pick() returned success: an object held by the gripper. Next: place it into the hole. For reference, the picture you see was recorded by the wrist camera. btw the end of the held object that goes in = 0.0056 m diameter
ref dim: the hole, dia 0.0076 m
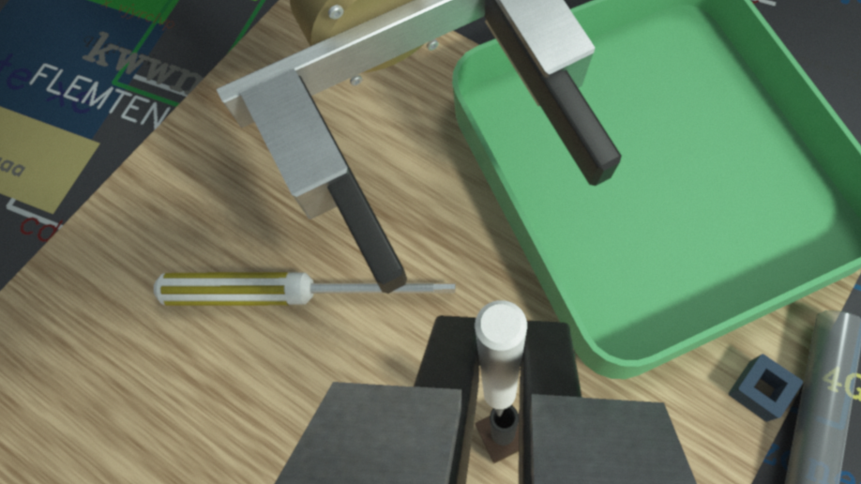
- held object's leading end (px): (499,414)
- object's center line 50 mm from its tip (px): (499,389)
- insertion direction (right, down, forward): [0.03, 0.34, 0.94]
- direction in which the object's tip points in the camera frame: [0.03, 0.34, 0.94]
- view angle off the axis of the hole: 7 degrees
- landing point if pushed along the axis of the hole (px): (499,417)
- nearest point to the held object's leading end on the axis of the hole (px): (504,414)
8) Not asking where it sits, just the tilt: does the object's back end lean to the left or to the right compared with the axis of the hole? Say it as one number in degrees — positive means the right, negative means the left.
0
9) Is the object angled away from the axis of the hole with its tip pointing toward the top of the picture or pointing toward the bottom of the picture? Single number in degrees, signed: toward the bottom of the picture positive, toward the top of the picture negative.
0
